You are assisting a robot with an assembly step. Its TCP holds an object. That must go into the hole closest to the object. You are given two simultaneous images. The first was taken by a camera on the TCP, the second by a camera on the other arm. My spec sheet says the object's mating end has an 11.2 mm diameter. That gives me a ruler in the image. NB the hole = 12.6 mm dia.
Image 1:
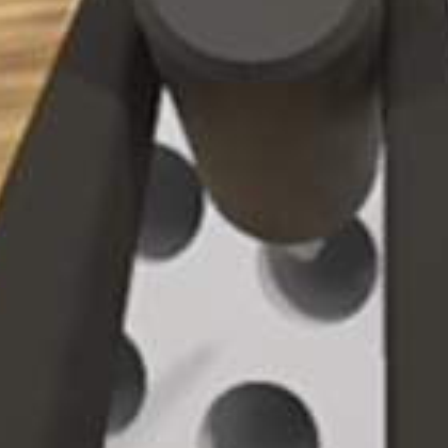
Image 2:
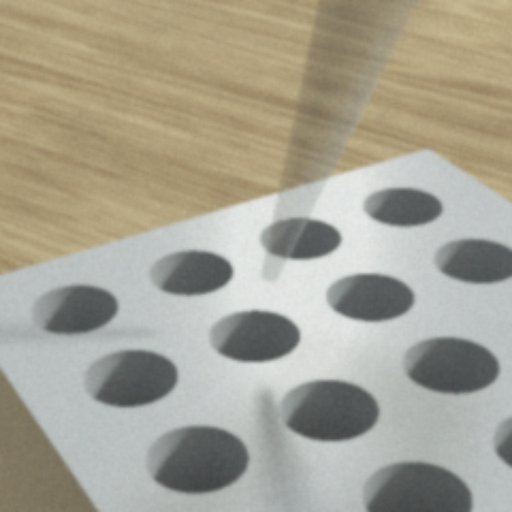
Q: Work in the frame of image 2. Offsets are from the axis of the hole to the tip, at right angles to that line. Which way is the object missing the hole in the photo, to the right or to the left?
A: It's missing it to the right.

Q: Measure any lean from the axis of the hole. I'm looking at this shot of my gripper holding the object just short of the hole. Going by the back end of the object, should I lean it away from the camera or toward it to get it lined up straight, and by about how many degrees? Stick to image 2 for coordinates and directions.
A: Toward the camera, 4°

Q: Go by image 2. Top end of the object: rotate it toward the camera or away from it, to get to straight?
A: Toward

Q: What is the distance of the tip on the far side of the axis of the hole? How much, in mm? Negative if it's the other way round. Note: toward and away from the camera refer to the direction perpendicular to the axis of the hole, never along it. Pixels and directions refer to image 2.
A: 1.1

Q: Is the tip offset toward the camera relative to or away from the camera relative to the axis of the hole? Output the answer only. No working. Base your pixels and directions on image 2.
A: Away

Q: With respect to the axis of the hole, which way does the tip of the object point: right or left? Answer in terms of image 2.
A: Left
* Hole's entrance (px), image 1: [317, 263]
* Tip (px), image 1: [305, 249]
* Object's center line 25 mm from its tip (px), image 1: [296, 195]
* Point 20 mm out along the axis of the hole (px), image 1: [271, 281]
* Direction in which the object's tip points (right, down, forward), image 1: [-0.02, 0.36, 0.93]
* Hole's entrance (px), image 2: [254, 335]
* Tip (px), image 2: [268, 278]
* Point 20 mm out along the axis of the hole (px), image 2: [254, 200]
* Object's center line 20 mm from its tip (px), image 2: [319, 133]
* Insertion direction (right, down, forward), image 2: [0.04, 0.71, 0.70]
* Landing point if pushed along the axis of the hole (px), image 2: [267, 330]
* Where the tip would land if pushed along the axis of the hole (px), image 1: [323, 242]
